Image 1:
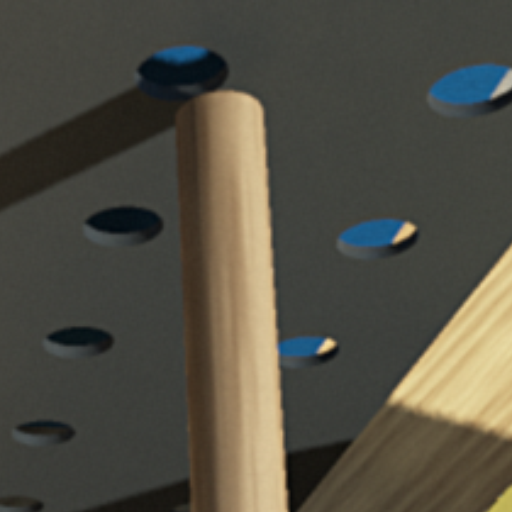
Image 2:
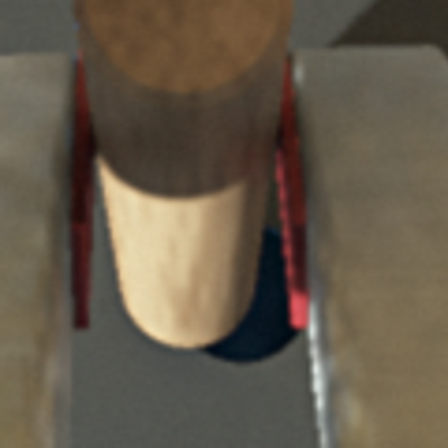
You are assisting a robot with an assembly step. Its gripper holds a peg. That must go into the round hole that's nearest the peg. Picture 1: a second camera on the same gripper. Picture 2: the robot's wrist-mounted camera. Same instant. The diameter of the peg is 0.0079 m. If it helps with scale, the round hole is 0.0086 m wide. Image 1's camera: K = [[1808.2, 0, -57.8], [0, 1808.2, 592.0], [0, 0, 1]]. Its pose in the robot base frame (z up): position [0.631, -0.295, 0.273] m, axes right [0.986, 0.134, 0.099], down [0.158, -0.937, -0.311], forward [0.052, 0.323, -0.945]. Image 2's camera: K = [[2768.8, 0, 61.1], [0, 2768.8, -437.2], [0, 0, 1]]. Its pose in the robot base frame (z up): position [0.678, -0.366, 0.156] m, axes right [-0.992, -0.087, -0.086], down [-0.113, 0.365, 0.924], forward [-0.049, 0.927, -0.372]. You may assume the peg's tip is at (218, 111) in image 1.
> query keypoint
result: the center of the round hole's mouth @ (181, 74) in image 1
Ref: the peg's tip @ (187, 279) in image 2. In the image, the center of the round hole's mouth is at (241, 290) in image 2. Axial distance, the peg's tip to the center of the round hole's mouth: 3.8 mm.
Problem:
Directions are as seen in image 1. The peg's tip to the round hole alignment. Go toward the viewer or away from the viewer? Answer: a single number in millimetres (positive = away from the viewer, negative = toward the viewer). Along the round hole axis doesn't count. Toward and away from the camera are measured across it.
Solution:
-0.8

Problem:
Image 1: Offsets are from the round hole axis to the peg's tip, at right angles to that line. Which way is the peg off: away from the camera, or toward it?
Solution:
away

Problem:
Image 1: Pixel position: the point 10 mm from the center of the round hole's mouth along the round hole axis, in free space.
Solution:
(186, 170)

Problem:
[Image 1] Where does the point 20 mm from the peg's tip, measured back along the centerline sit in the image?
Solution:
(228, 309)

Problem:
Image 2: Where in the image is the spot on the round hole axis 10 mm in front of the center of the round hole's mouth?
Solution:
(243, 267)

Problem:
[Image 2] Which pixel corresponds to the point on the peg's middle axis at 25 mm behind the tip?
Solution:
(186, 210)

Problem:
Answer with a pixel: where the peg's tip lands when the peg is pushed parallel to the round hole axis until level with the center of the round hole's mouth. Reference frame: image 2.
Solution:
(187, 287)

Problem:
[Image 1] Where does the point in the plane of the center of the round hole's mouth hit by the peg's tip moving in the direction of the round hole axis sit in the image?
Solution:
(216, 76)
